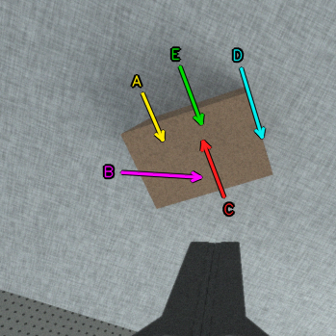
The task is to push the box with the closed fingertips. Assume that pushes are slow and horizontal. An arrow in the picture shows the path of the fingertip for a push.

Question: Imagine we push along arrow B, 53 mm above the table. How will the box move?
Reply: It slides, and turns counterclockwise by about 20° (seen from above).
